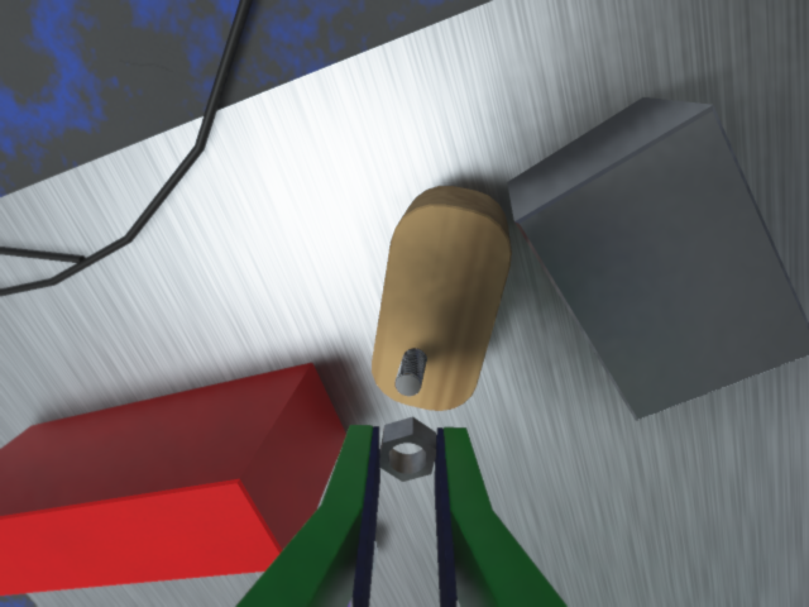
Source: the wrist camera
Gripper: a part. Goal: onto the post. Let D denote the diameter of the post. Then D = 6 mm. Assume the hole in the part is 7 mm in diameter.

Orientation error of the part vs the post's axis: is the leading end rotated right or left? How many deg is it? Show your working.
Leading end at [407, 439]
10 mm back along its center line: [407, 479]
If it were straight, that would be at [398, 479]
The difference has a component of 8.0 px right
At about 6.0 px/mm, that's 8.0 / 6.0 = 1.3 mm
Its back end leans asin(1.3 / 10) = 7° that way, so its leading end points left
Final answer: left, 7 degrees

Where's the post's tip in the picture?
[407, 385]

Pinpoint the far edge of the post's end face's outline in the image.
[405, 396]

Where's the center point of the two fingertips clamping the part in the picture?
[407, 455]

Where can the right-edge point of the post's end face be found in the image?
[420, 389]

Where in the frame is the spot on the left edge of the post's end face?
[394, 382]

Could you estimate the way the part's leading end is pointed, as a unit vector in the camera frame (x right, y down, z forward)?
[0.02, -0.41, 0.91]

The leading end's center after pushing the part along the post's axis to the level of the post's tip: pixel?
[419, 387]
